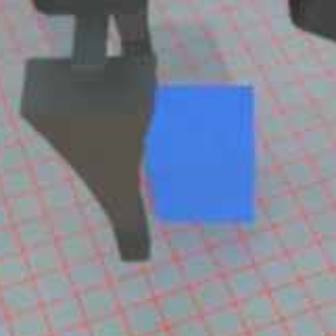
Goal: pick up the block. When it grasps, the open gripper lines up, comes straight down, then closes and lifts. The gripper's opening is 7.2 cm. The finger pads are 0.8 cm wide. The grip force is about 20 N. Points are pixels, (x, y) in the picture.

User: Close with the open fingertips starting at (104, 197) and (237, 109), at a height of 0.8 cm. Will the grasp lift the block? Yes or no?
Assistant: No
